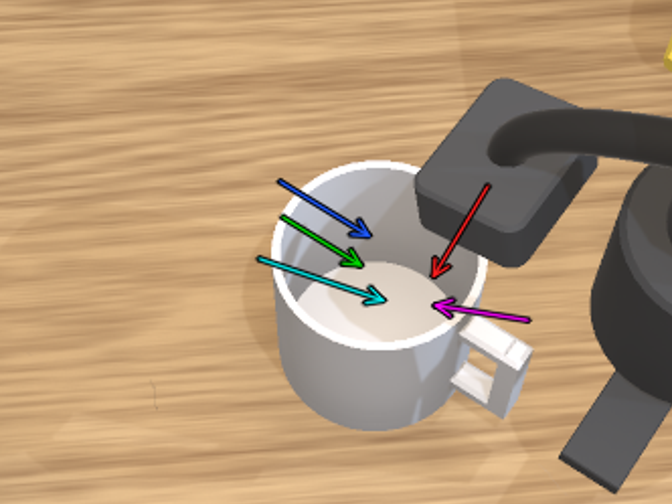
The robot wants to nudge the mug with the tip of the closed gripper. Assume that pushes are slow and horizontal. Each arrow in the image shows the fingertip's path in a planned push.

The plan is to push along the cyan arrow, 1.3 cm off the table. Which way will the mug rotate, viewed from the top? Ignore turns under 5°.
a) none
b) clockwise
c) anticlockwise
b

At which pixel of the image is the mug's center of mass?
(386, 314)

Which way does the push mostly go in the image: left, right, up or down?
right

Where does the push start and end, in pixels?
From (259, 258) to (383, 300)
